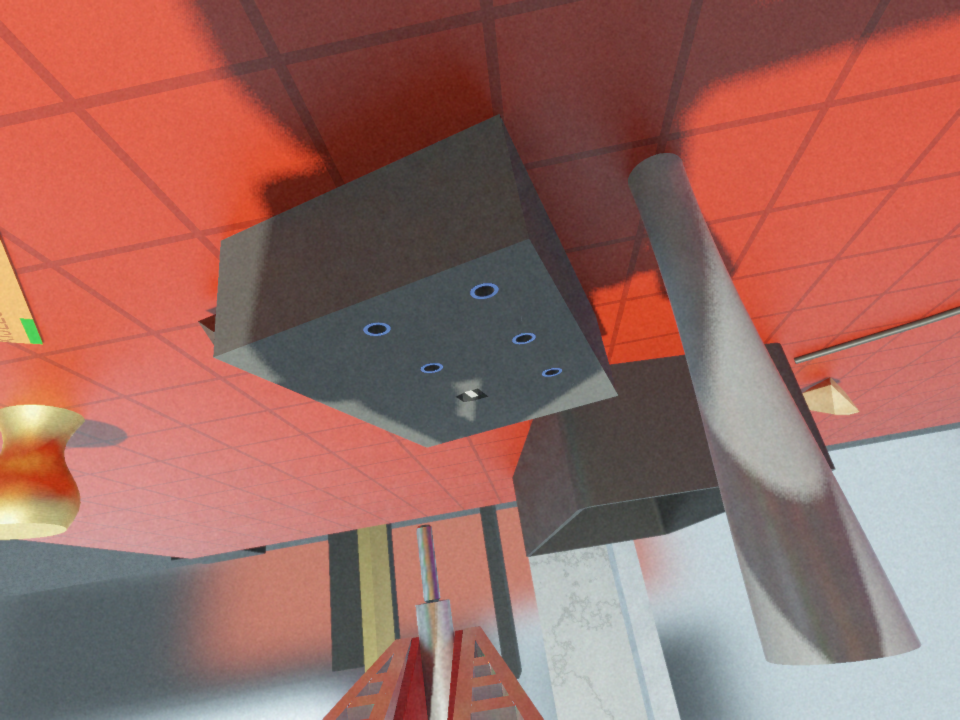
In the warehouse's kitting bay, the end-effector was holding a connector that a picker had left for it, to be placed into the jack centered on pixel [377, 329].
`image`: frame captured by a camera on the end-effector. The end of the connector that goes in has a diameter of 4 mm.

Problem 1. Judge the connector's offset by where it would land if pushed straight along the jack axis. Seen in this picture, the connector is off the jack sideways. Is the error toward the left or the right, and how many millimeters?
Toward the right, 6.5 mm

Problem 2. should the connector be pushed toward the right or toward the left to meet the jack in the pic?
toward the left

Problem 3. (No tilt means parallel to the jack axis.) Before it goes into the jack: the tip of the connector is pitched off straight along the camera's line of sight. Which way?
Toward the lens

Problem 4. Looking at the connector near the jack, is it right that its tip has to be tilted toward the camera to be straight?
No

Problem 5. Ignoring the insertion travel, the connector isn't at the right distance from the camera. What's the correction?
Bring it closer to the camera.
